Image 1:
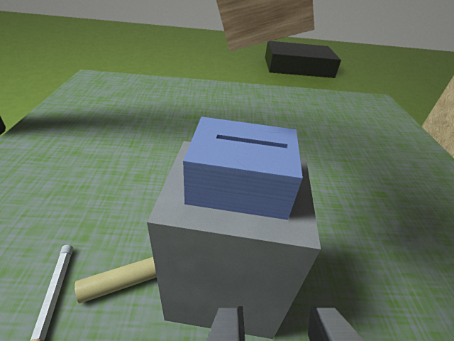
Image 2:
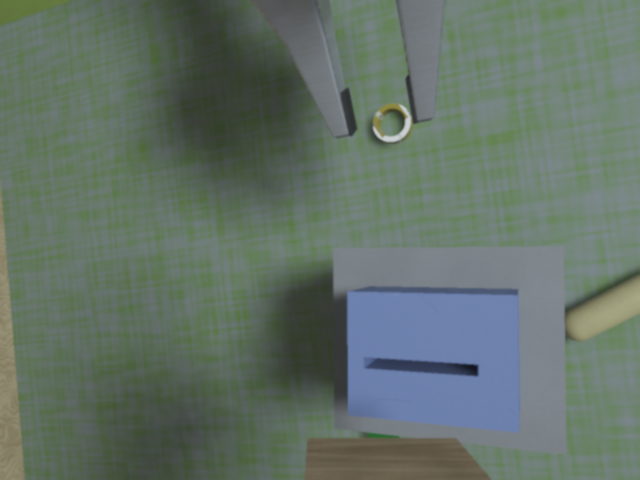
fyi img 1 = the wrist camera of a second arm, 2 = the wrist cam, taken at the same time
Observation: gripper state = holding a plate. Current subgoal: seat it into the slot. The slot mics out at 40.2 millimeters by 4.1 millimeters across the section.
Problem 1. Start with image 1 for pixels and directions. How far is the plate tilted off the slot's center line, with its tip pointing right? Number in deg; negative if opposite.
20

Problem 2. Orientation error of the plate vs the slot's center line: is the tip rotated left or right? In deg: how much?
20° right

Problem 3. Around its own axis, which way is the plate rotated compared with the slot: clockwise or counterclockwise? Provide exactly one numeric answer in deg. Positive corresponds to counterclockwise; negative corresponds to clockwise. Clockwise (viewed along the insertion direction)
0

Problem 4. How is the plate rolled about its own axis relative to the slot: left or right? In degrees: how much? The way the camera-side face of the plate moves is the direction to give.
0°

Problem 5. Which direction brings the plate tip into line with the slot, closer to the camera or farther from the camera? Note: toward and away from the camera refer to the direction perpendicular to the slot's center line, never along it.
Closer

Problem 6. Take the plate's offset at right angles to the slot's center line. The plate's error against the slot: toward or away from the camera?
Away

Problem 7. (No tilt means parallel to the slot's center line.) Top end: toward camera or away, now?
toward

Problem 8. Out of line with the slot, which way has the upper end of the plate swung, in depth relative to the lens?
Toward the lens
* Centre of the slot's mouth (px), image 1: (252, 141)
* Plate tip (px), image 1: (270, 39)
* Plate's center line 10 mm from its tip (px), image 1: (266, 16)
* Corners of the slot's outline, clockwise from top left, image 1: (217, 134), (287, 144), (288, 148), (216, 138)
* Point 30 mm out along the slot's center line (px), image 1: (260, 90)
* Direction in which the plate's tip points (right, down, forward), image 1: [0.27, 0.73, 0.63]
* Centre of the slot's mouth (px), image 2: (418, 366)
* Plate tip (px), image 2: (381, 444)
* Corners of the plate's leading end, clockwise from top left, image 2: (307, 437), (456, 437), (456, 450), (307, 450)
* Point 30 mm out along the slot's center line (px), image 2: (401, 386)
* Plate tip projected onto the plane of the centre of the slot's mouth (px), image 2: (416, 396)
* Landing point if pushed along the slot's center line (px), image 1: (254, 131)
